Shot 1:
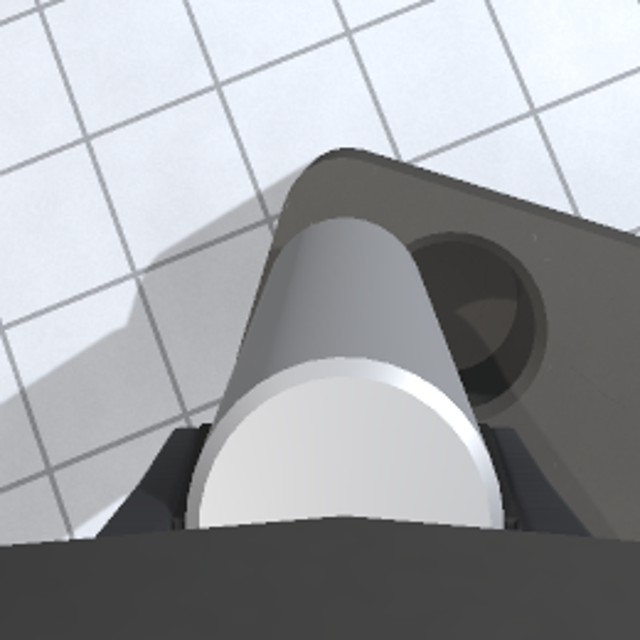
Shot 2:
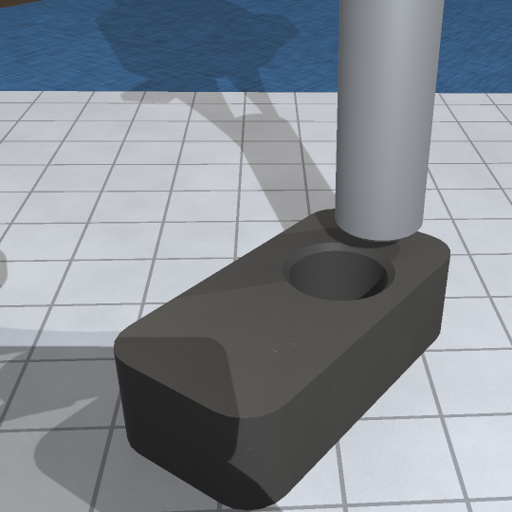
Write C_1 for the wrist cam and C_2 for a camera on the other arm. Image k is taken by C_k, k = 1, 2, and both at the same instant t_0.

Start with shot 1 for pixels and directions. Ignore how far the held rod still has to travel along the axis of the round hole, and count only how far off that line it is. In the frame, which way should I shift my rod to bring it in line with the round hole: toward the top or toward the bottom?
bottom

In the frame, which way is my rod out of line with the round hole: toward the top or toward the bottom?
top

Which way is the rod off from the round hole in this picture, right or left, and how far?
Left, 20.0 mm

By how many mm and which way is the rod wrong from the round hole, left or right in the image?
20.0 mm left

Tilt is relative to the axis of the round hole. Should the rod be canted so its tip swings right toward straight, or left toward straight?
Right

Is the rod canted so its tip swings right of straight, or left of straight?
Left

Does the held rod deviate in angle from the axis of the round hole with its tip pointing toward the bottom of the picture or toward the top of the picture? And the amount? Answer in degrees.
0°
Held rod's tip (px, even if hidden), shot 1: [344, 296]
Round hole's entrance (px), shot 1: [454, 327]
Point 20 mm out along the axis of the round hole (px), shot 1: [462, 356]
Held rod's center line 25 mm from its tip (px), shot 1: [344, 331]
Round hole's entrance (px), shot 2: [338, 269]
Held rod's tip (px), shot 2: [378, 221]
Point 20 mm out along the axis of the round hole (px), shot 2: [341, 210]
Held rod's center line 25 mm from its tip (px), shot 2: [382, 148]
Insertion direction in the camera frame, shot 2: [-0.03, 0.85, 0.52]
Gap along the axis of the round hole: 8.0 mm
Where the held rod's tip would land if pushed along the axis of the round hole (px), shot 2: [376, 243]
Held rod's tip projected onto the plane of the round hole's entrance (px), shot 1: [346, 287]

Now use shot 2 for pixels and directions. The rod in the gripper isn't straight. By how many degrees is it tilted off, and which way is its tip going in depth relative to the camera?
2°, tip away from the camera

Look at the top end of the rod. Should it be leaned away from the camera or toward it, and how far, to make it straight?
Away from the camera, 2 degrees
